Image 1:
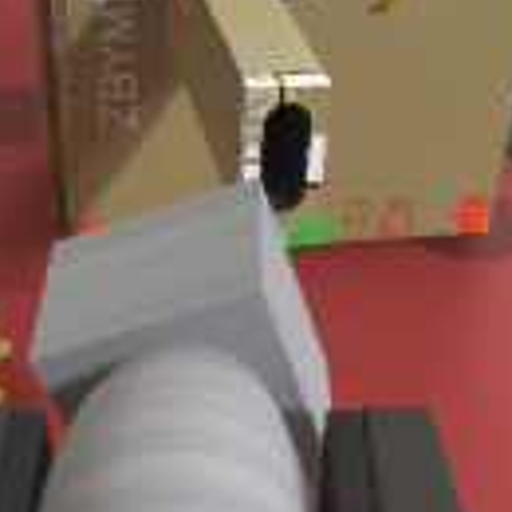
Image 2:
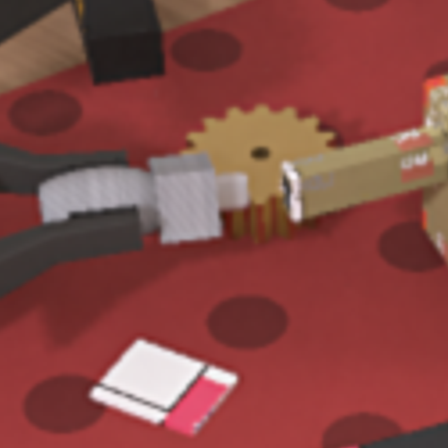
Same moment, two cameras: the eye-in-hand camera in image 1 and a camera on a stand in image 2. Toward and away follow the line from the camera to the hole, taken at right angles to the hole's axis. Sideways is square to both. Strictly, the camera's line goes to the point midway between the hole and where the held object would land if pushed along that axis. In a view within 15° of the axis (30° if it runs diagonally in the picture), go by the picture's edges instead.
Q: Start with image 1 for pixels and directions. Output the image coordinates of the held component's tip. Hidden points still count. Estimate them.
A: [198, 247]
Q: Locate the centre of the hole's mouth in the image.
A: [284, 160]
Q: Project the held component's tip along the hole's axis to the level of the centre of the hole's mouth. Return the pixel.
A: [183, 202]
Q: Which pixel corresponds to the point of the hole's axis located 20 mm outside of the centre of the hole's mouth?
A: [340, 276]
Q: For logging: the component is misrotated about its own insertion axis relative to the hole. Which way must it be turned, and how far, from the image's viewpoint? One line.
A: clockwise 22.0 degrees
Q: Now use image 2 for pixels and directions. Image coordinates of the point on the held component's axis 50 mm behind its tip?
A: [64, 211]
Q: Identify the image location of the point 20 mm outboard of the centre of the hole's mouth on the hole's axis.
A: [218, 210]
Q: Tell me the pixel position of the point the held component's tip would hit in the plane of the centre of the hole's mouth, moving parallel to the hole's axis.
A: [274, 182]
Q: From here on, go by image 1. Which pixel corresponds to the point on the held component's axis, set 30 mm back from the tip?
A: [189, 467]
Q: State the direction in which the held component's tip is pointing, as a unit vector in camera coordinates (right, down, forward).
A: [0.00, -0.72, 0.70]
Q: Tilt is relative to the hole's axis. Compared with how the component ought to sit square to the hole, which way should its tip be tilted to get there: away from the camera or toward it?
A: Toward it
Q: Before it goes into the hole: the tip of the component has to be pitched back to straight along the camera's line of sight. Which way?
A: Toward the lens
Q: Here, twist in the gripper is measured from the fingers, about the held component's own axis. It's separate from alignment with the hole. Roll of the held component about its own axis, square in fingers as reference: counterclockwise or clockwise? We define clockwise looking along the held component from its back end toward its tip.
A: Counterclockwise
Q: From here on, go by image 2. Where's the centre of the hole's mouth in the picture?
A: [287, 192]
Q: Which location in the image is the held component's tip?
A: [247, 190]
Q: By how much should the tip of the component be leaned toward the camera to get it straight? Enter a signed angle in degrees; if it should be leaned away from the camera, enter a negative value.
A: -8.6°
